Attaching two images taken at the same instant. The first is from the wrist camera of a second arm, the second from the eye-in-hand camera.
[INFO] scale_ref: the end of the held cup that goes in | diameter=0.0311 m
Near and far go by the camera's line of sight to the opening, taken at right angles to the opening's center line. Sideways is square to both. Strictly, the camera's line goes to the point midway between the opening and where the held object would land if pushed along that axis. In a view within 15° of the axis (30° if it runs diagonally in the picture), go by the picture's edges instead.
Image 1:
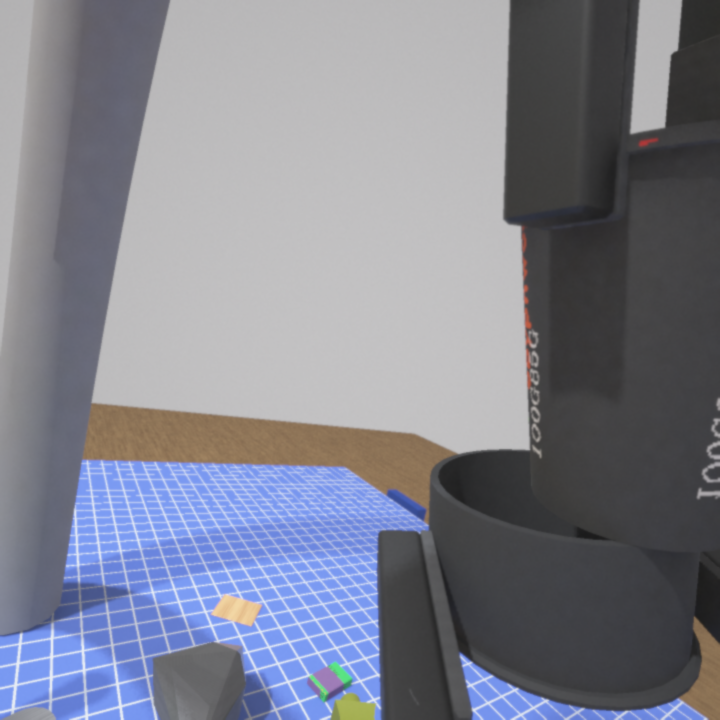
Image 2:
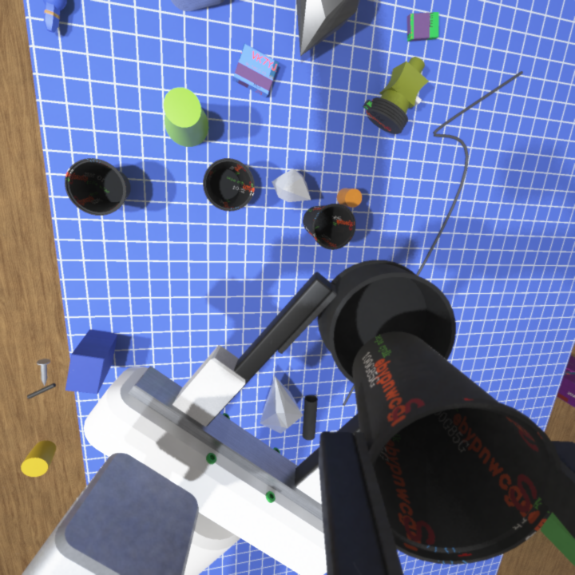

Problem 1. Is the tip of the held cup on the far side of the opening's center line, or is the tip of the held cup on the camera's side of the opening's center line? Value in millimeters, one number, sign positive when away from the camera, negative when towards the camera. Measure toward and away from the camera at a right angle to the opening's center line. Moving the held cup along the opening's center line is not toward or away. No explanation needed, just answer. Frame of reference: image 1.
-4.5
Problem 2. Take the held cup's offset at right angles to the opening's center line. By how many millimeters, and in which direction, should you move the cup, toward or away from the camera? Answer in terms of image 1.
4.5 mm away from the camera
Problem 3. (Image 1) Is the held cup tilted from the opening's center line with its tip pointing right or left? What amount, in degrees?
left, 1 degree
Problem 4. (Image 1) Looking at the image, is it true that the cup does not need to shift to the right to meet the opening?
Yes
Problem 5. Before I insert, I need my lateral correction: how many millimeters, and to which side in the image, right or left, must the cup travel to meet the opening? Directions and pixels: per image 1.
12.5 mm, left
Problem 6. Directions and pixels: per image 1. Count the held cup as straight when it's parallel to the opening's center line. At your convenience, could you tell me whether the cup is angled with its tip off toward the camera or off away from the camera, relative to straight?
Away
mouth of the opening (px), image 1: (550, 484)
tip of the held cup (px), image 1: (625, 499)
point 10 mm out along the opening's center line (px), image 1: (553, 435)
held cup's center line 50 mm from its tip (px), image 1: (654, 204)
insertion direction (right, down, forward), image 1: [-0.01, 1.00, 0.09]
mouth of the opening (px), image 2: (392, 335)
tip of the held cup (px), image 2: (393, 370)
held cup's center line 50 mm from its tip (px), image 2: (450, 471)
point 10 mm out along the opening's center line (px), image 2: (402, 345)
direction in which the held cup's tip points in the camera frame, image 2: [0.03, -0.25, 0.97]
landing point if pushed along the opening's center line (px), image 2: (392, 368)
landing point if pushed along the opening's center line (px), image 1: (625, 506)
